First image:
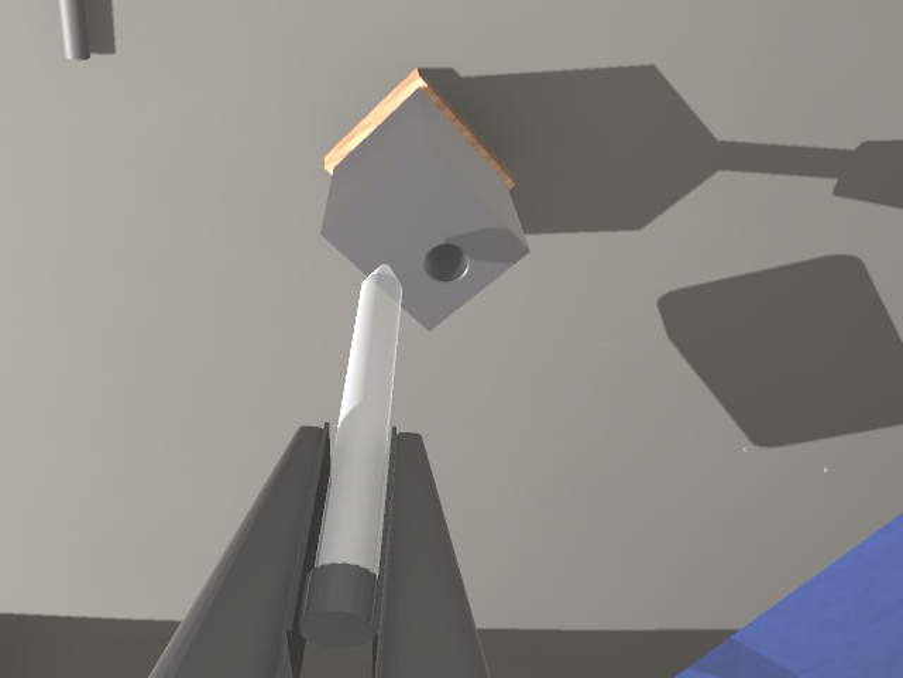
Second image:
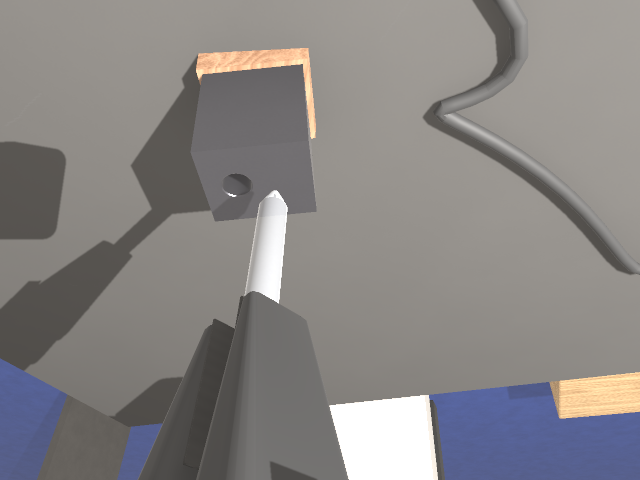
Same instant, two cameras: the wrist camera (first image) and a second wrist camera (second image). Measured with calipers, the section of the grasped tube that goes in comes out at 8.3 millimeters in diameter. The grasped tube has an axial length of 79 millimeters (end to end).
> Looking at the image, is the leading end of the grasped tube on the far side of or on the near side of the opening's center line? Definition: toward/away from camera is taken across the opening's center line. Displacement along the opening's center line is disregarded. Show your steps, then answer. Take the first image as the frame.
The first image: tip at [384, 268], opening at [446, 263]
The second image: tip at [275, 193], opening at [236, 185]
Let g be the gap along the axis, d the offset away from the first image's camera, and s the offset to the right in the first image
s ≈ -13.7 mm
In the first image it looks -0.9 mm out along the axis: 0.46 g + 0.88 d + 0.08 s = -0.9
In the second image it looks 1.4 mm out along the axis: 0.7 g - 0.32 d + 0.64 s = 1.4
Solving: g = 11.8 mm, d = -5.9 mm
Answer: near side

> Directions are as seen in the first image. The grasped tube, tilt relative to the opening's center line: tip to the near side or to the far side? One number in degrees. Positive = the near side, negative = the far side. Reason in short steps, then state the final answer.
If it were straight, the grasped tube would be seen about 28° from end-on
It's seen about 37° from end-on
Its tail end leans 37 - 28 = 9° to the far side, so its tip points to the near side
Answer: 9

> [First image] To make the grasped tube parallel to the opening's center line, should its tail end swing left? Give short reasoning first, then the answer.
Tip at [384, 268]
50 mm back along its center line: [360, 454]
If it were straight, that would be at [381, 420]
The difference has a component of 25.2 px left
At about 6.42 px/mm, that's 25.2 / 6.42 = 3.9 mm
Its tail end leans asin(3.9 / 50) = 4° that way, so its tip points right
Answer: no

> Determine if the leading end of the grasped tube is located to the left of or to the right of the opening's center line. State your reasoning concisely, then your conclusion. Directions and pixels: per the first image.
Tip at [384, 268], opening at [446, 263]
Gap along the axis ≈ 11.9 mm
Pushed straight in, it lands at [385, 243]
Its miss has a component of 60.0 px left
Scale that way ≈ 4.37 px/mm
Offset = 60.0 / 4.37 = 13.7 mm
Answer: left
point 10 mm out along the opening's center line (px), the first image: [449, 284]
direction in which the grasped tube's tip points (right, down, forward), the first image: [0.01, -0.67, 0.74]
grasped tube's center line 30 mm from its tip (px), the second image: [266, 262]
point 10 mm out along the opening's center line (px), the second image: [235, 207]
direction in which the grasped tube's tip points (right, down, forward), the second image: [0.01, -0.67, 0.74]
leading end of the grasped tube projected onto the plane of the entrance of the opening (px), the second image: [274, 166]

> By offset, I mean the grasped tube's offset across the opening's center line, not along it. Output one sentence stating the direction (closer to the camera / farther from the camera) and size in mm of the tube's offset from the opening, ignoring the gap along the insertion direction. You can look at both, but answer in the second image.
The tube is 9.1 mm closer to the camera.

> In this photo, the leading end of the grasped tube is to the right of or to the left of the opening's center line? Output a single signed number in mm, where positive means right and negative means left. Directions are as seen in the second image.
11.9

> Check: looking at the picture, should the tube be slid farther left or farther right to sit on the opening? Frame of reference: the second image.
Farther left
